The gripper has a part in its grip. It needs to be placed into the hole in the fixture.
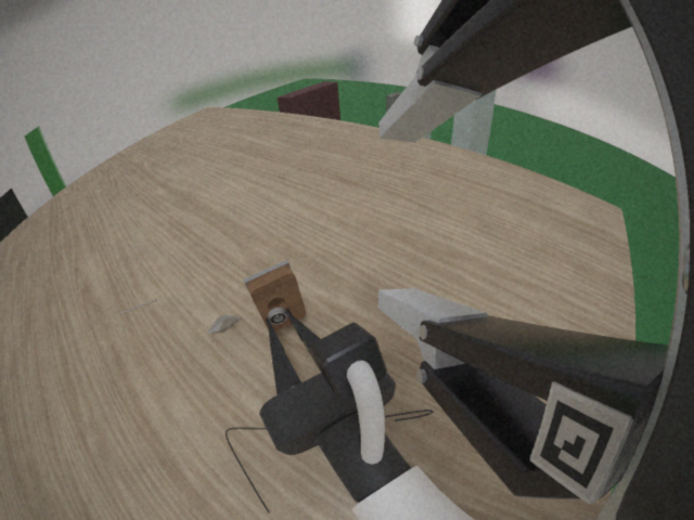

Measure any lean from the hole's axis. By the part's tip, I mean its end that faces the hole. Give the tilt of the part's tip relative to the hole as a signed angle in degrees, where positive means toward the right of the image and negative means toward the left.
+8°
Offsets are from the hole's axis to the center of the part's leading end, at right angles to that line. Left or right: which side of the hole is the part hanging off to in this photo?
left
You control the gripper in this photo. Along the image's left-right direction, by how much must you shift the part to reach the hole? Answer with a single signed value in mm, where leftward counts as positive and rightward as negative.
-4.1 mm
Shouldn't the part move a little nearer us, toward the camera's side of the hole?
Yes
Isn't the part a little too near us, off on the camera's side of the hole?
No
